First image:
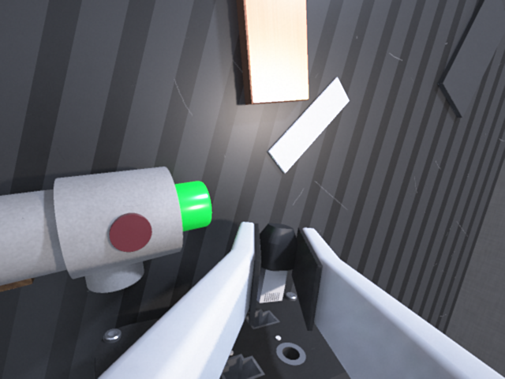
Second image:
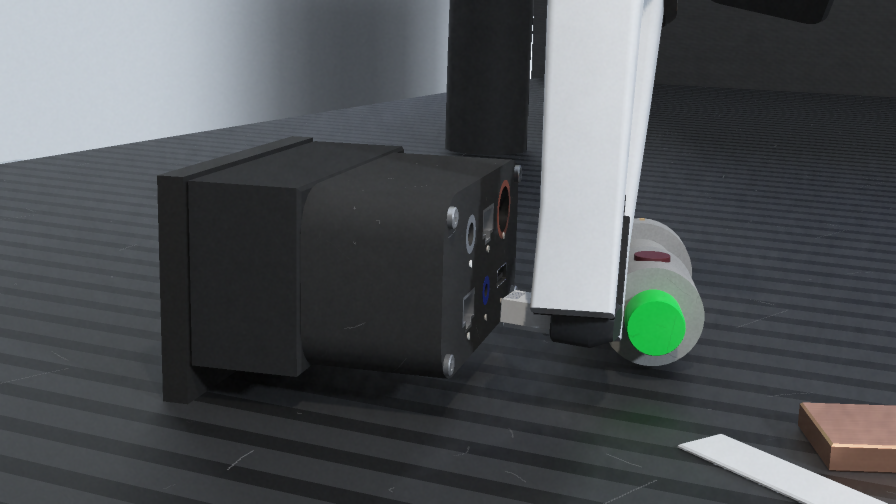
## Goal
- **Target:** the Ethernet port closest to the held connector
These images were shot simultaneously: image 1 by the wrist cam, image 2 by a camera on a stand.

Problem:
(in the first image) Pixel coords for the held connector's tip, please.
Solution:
[266, 298]
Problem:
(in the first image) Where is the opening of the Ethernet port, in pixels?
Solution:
[261, 319]
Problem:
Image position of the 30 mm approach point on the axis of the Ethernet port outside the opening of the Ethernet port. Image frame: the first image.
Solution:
[270, 255]
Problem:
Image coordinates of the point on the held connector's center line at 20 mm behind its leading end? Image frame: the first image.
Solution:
[275, 253]
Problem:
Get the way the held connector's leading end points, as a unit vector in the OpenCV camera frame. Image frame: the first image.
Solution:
[-0.18, 0.98, 0.07]
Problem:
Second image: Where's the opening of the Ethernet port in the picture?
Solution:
[468, 307]
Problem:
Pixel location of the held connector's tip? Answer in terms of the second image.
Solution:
[507, 305]
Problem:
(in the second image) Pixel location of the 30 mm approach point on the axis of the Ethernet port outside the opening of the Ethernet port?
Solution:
[572, 316]
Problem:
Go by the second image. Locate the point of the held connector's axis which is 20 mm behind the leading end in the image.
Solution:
[575, 316]
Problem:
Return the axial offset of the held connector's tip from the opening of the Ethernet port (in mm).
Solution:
11.1
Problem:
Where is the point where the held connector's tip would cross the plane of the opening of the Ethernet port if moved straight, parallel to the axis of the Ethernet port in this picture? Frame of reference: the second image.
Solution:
[468, 302]
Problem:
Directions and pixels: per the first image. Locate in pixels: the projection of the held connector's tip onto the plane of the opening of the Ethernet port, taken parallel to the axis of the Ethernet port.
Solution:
[263, 321]
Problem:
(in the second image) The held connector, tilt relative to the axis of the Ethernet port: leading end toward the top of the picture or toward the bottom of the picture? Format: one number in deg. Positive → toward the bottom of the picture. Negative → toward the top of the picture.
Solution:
-4
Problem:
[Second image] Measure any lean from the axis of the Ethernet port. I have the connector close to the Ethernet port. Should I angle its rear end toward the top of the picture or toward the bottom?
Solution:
Top
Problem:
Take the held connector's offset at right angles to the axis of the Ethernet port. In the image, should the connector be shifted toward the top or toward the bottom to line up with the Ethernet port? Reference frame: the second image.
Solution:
Toward the bottom
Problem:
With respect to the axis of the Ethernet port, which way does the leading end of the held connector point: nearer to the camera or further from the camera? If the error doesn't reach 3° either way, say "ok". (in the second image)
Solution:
further
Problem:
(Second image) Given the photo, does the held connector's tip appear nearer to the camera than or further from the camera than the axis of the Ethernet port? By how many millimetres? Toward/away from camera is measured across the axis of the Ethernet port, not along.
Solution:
0.4 mm nearer
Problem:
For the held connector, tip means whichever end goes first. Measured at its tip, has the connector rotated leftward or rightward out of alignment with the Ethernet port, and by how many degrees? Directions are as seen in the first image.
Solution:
Leftward, 3°
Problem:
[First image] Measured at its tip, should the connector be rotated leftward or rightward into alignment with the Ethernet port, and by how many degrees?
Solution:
Rightward, 3°
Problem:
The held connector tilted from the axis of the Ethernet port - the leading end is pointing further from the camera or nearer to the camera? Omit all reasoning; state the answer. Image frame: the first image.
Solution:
nearer
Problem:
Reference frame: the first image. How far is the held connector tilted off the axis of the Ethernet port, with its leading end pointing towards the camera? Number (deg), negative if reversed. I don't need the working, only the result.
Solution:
6
